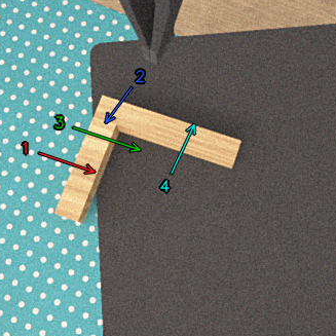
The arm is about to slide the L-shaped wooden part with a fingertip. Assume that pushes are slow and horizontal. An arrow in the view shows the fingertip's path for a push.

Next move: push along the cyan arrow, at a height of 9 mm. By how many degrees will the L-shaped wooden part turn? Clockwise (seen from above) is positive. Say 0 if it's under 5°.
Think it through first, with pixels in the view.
The push goes from (171, 173) to (194, 124).
In the view, it goes mostly up.
The center of mass is at (135, 147).
The push's line passes right of the center of mass.
Pushing up, right of the center of mass, turns it counterclockwise.
Answer: -24
